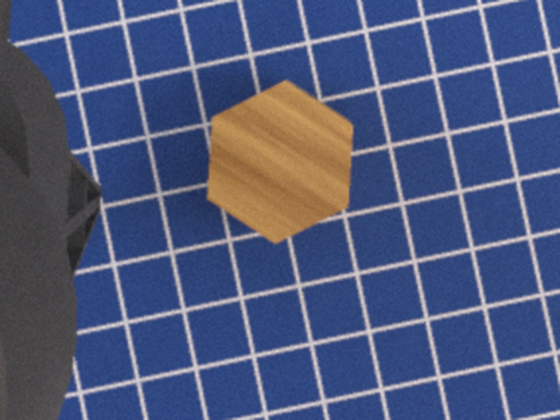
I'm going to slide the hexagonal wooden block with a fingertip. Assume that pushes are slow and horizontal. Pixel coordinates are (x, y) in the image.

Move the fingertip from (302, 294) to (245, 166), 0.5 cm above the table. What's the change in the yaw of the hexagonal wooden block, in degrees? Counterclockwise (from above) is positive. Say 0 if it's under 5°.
-38
